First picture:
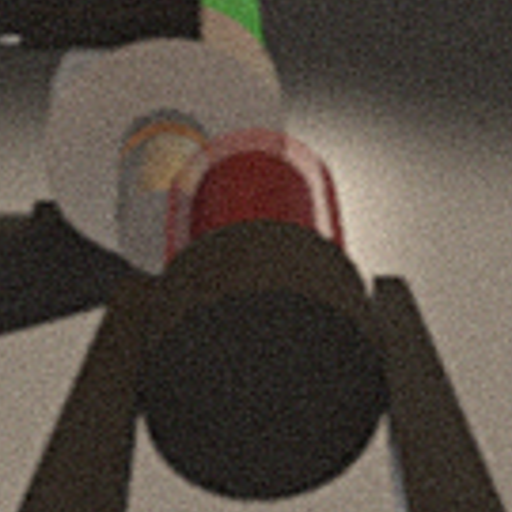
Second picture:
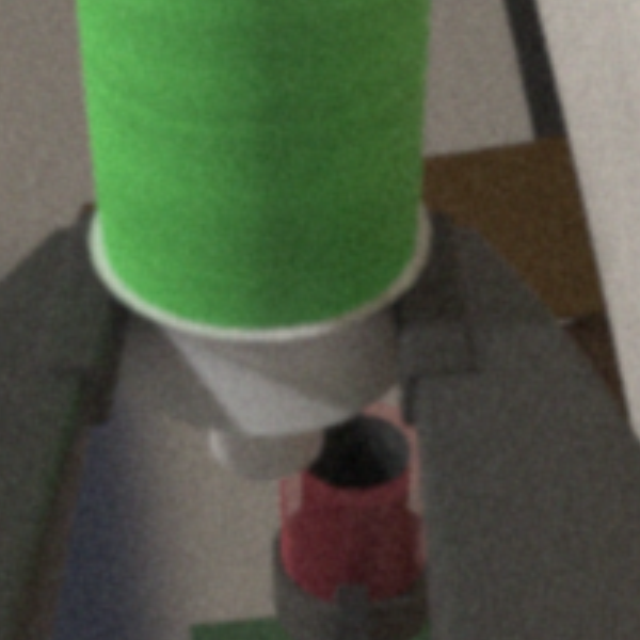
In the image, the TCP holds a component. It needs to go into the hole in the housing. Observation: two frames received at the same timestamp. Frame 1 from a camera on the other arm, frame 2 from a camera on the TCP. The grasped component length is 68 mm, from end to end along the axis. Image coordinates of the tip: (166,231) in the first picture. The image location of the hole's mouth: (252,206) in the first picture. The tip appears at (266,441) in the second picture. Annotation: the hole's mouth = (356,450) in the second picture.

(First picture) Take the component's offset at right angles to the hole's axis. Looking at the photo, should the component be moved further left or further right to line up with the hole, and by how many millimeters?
Further right, 10 mm
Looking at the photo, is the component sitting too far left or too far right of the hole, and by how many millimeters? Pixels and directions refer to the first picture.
Too far left, 10 mm
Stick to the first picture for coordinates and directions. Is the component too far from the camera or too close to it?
Too far from the camera, by 11 mm.
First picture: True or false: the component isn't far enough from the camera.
False
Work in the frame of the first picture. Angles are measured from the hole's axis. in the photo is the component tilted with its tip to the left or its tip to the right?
right
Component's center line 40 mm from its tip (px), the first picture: (165,79)
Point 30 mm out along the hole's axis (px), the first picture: (244,83)
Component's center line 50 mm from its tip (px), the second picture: (256,67)
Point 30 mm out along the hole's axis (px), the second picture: (359,266)
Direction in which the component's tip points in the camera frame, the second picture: [-0.01, 0.87, 0.49]
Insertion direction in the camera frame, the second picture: [0.00, 0.89, 0.46]
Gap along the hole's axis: 12 mm
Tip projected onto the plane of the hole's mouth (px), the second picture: (269,510)
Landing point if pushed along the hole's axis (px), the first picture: (163,292)
